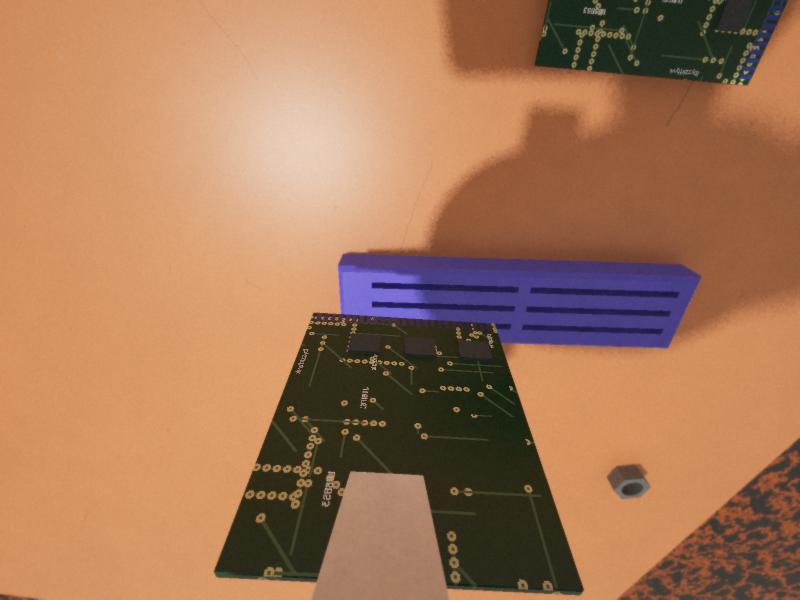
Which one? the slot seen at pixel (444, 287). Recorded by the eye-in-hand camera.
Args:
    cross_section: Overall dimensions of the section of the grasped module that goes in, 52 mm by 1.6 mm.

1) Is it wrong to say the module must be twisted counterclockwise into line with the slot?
No
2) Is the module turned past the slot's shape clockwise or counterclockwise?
clockwise
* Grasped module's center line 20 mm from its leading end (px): (403, 368)
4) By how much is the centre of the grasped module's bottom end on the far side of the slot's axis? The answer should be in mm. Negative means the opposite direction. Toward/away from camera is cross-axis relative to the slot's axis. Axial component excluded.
-5.3
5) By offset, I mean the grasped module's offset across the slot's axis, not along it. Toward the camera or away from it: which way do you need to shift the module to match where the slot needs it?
Away
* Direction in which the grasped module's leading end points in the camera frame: [0.02, -0.54, 0.84]
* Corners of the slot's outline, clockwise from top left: (371, 282), (519, 286), (517, 292), (371, 288)
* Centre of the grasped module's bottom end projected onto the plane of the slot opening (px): (405, 277)
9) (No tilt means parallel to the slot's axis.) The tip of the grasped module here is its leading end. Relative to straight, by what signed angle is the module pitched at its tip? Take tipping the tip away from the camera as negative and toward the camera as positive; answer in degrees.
+4°
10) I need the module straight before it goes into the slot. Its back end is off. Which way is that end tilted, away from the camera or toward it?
Away from the camera.
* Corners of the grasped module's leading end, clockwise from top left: (315, 312), (492, 323), (491, 327), (316, 316)
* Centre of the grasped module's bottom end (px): (404, 319)
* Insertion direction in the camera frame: [0.02, -0.48, 0.88]
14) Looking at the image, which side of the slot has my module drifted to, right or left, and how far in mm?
Left, 13.8 mm
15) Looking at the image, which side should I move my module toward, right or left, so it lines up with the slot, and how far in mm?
Right, 13.8 mm
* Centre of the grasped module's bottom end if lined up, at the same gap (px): (453, 331)
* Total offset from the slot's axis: 14.8 mm
